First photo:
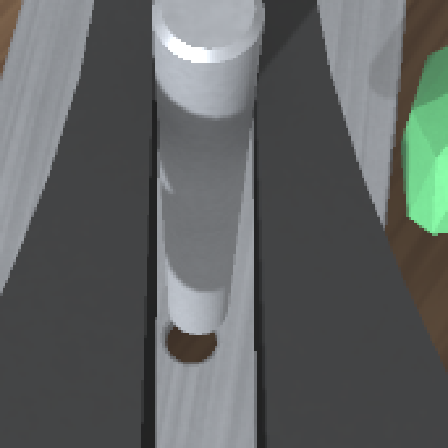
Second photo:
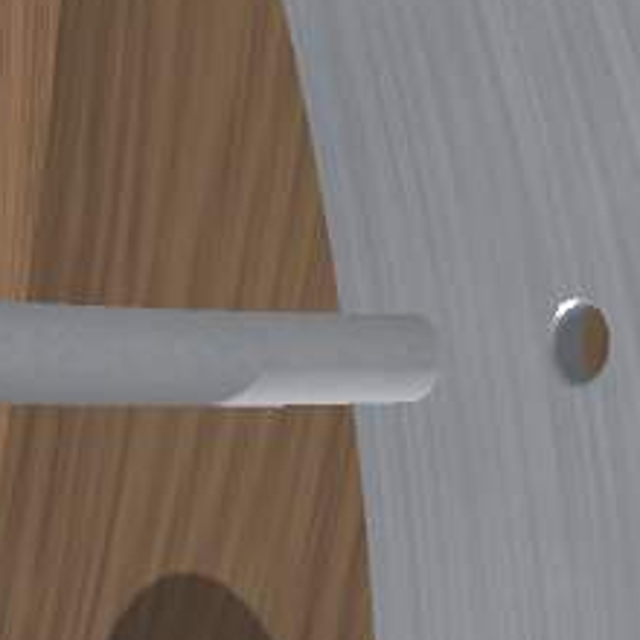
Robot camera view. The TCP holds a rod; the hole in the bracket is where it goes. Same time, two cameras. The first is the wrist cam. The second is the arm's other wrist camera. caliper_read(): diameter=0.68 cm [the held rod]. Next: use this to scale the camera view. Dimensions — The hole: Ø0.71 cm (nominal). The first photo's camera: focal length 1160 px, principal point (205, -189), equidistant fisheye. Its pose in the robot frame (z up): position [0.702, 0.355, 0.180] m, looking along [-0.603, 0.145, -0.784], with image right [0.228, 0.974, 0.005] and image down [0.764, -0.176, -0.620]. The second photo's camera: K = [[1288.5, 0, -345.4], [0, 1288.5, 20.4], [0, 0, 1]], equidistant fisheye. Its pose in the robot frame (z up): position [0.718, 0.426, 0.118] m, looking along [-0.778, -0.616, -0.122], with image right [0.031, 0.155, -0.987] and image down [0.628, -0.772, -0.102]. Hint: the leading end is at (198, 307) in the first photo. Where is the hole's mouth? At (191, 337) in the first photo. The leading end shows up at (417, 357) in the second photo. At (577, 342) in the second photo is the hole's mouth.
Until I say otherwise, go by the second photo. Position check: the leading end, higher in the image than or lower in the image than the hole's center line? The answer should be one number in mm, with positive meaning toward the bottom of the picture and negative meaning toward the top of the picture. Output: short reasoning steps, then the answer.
Leading end at (417, 357), hole at (577, 342)
Gap along the axis ≈ 21.5 mm
Pushed straight in, it lands at (588, 349)
Its miss has a component of 7.6 px toward the bottom of the picture
Scale that way ≈ 11.41 px/mm
Offset = 7.6 / 11.41 = 0.7 mm
=> +0.7

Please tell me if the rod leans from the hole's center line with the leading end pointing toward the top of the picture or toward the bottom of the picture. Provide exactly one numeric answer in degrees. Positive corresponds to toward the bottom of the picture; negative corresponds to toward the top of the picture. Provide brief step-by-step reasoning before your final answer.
Leading end at (417, 357)
30 mm back along its center line: (92, 355)
If it were straight, that would be at (91, 361)
The difference has a component of 5.8 px toward the top of the picture
At about 14.57 px/mm, that's 5.8 / 14.57 = 0.4 mm
Its tail end leans asin(0.4 / 30) = 1° that way, so its leading end points toward the bottom of the picture
=> +1

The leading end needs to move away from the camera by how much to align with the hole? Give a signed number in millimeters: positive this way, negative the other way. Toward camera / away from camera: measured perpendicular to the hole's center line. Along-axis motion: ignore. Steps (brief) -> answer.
The second photo: leading end at (417, 357), hole at (577, 342)
The first photo: leading end at (198, 307), hole at (191, 337)
Let g be the gap along the axis, d the offset away from the second photo's camera, and s the offset downward in the second photo
s ≈ 0.7 mm
In the second photo it looks 13.2 mm out along the axis: 0.66 g + 0.75 d = 13.2
In the first photo it looks 0.9 mm across the axis (right is positive): -0.9 d - 0.44 s = 0.9
Solving: g = 21.5 mm, d = -1.3 mm
=> +1.3

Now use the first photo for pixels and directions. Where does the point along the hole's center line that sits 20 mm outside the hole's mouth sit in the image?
(190, 301)

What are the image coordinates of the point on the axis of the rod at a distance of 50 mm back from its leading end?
(203, 146)

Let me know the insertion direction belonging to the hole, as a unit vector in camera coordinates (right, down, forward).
[0.00, 0.62, 0.78]

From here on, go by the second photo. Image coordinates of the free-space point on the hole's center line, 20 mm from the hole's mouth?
(420, 349)

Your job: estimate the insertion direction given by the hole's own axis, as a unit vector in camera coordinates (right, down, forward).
[0.99, 0.10, 0.12]

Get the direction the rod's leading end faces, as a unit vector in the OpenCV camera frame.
[0.99, 0.12, 0.12]

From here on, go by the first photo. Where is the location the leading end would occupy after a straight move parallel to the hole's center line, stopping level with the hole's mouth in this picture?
(198, 345)
